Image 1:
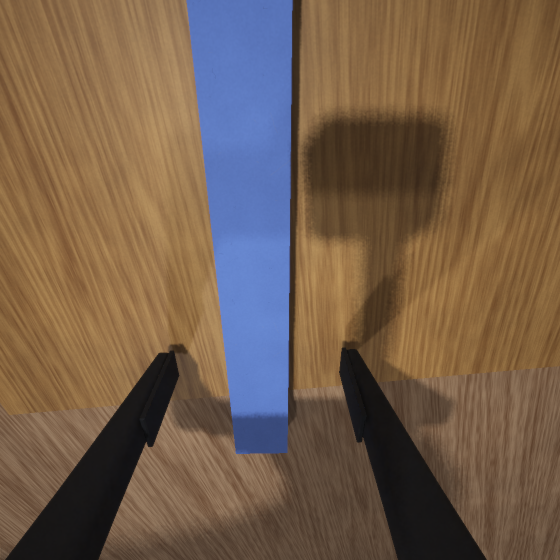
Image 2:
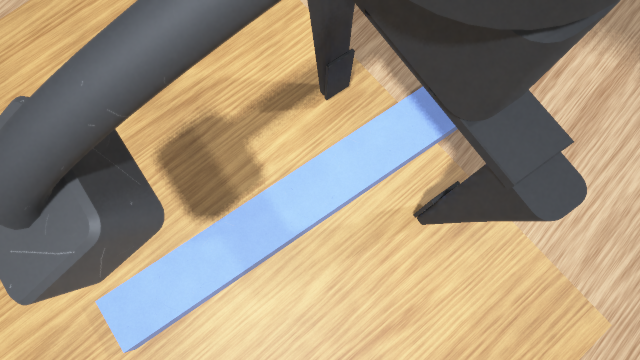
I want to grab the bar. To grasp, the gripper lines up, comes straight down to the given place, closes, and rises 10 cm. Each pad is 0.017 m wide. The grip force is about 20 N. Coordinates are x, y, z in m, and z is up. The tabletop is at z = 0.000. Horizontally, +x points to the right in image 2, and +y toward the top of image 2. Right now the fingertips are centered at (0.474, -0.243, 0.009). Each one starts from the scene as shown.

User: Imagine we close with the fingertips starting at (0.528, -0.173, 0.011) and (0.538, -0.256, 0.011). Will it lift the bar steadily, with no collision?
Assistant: No.

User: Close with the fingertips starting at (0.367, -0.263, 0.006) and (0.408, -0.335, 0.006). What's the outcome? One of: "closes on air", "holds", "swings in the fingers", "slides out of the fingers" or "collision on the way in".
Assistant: holds

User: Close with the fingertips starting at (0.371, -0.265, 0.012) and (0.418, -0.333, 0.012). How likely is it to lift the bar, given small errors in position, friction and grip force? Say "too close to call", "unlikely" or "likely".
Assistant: likely

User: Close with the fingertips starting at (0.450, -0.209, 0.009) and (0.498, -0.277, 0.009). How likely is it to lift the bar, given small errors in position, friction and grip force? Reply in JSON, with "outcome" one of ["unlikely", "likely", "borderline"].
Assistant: {"outcome": "likely"}

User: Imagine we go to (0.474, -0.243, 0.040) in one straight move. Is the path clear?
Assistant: Yes

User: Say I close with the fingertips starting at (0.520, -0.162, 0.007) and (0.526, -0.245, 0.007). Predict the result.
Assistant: It slips out as the fingers close.
